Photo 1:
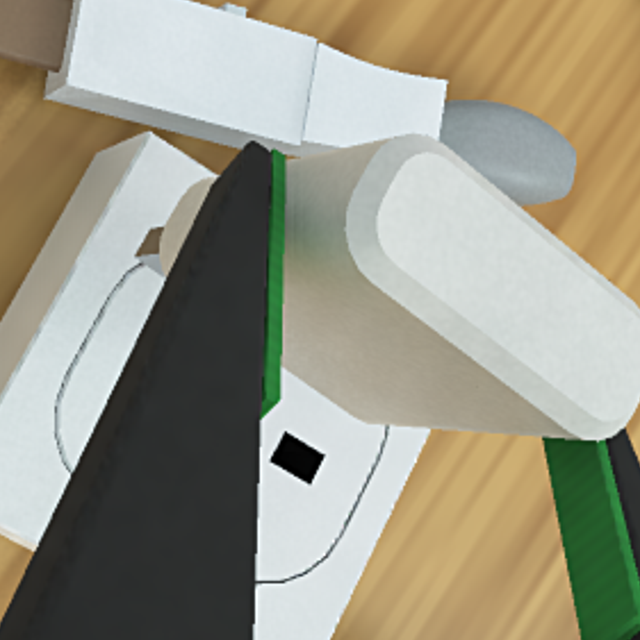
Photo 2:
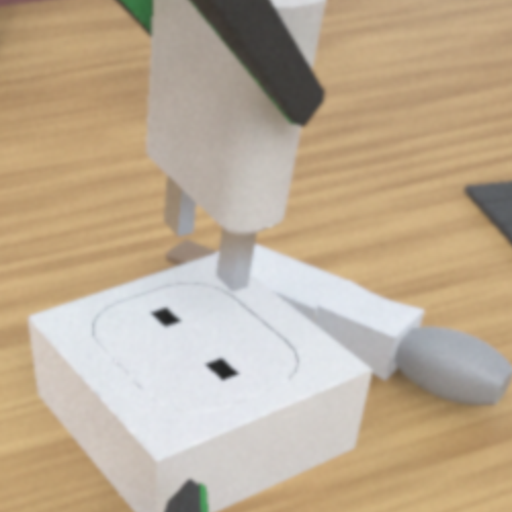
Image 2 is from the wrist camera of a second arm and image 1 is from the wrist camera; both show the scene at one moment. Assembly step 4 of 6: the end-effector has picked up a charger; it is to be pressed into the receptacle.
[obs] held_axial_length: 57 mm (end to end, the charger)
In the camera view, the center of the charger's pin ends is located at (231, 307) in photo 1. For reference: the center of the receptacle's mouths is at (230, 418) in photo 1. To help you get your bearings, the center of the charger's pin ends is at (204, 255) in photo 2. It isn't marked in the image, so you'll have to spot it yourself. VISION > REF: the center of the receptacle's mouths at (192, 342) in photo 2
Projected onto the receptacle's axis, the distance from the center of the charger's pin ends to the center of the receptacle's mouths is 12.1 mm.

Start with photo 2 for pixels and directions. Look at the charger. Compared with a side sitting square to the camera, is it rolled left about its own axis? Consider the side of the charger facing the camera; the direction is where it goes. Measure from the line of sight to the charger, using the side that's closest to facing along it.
No
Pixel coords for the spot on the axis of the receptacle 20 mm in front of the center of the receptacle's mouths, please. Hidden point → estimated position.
(195, 256)
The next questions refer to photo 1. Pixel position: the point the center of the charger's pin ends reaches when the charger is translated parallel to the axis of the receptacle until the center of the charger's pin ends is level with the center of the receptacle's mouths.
(195, 311)
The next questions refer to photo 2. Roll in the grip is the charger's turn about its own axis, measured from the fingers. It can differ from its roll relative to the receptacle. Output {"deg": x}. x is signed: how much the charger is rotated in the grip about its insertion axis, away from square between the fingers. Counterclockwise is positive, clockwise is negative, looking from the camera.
{"deg": -2.0}
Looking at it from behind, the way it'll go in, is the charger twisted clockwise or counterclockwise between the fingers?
clockwise
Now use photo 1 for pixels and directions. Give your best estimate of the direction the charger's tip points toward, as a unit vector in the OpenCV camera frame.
[-0.50, 0.02, 0.86]
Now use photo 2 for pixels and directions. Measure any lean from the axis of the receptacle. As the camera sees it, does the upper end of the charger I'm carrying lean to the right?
Yes
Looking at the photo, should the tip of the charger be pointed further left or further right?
It should be pointed further right.
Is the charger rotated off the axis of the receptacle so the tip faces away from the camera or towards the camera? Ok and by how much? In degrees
Away, 2.9°
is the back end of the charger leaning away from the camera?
no
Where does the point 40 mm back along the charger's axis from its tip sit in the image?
(227, 57)
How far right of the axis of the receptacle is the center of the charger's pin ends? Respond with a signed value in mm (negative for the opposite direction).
+1.7
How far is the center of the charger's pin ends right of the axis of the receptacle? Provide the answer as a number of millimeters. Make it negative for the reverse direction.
+1.7
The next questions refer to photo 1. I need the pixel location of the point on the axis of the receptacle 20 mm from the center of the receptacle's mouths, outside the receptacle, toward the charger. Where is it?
(295, 421)
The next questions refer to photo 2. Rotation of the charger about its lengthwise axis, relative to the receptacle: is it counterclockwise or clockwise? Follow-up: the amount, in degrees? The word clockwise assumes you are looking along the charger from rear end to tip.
Clockwise, 2.0°
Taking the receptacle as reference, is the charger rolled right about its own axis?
No
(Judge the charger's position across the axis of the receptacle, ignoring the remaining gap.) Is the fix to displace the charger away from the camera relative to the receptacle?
No
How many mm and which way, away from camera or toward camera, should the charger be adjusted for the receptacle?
14.5 mm toward the camera.
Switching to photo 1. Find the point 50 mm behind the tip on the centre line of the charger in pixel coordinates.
(478, 294)
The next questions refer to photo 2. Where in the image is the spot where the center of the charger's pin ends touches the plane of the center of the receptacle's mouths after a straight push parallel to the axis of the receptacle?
(202, 304)
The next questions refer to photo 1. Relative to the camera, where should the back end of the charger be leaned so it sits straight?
Toward the camera
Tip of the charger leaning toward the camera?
Yes
